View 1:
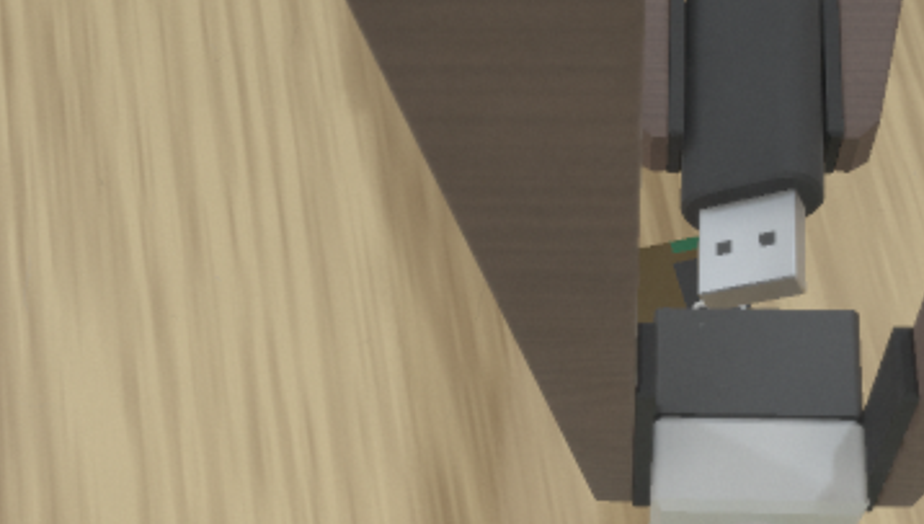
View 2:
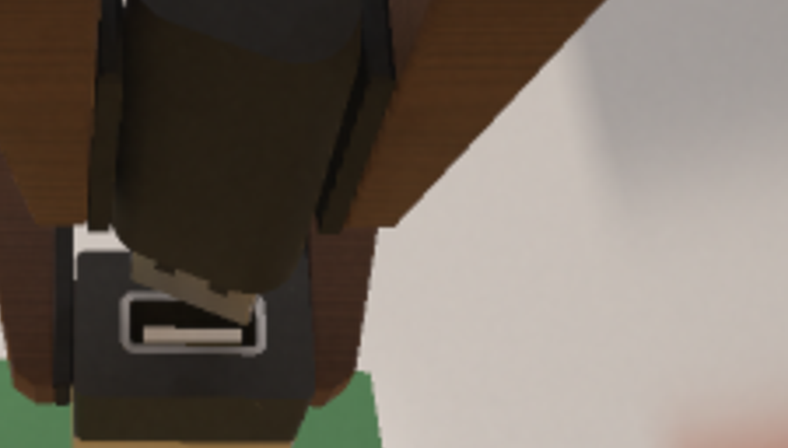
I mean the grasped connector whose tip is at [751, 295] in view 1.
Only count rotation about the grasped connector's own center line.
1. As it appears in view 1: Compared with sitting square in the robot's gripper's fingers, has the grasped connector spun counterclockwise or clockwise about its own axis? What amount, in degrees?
Counterclockwise, 24°

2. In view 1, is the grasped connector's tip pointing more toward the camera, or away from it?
Toward

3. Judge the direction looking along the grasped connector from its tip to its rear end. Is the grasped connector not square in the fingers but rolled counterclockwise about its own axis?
Yes
